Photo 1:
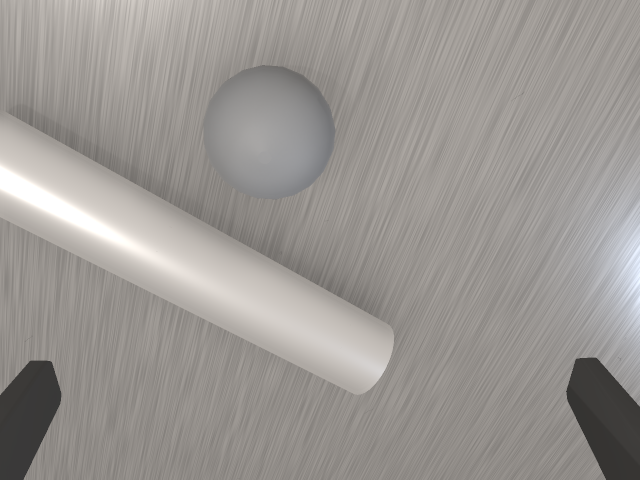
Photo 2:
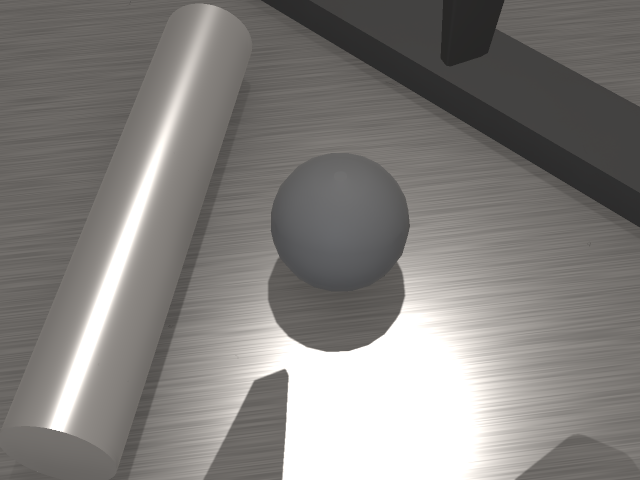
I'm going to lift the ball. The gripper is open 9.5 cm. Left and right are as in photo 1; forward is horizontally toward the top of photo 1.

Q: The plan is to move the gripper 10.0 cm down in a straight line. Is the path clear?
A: Yes.
